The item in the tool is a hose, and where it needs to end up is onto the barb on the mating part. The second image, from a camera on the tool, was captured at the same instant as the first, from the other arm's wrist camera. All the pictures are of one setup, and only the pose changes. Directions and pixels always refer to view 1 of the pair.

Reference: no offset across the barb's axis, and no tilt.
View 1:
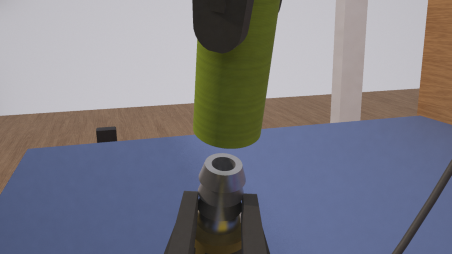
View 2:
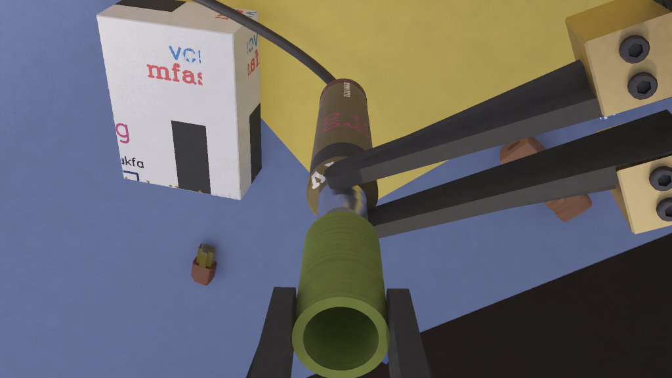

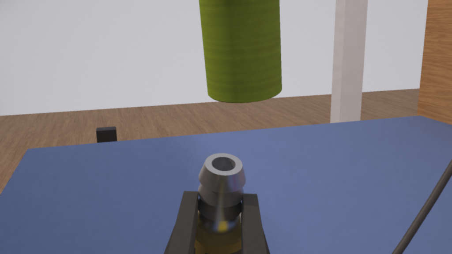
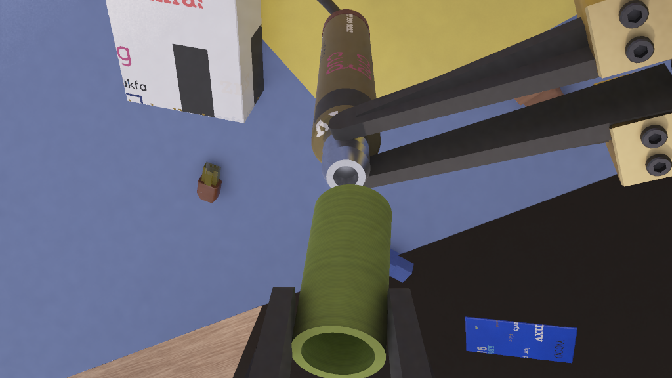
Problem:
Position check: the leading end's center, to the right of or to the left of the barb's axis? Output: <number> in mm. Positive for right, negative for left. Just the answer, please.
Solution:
+3.3

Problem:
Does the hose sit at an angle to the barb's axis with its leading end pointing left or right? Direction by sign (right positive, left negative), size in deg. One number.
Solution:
+10

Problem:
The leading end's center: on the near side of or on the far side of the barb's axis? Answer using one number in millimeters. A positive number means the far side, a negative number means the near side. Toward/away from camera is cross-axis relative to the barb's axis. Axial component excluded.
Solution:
-2.8
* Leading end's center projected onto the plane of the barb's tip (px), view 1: (235,171)
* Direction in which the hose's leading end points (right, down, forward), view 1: [0.08, 0.93, 0.37]

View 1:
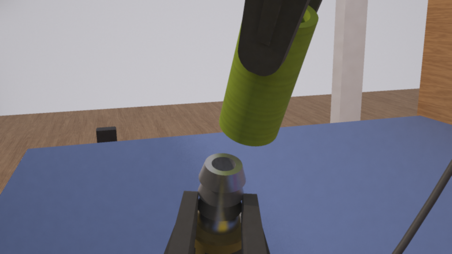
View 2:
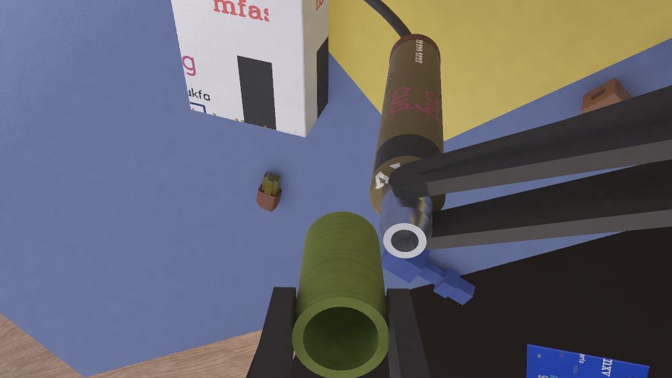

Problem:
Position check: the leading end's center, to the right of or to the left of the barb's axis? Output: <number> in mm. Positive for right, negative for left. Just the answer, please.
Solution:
+5.5

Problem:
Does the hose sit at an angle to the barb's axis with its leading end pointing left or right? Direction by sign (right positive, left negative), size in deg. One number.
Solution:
-7

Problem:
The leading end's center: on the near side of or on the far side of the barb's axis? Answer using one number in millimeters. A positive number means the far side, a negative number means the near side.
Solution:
+12.9
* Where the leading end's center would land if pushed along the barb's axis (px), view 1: (246,140)
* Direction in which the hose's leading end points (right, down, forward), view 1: [-0.18, 0.75, 0.64]
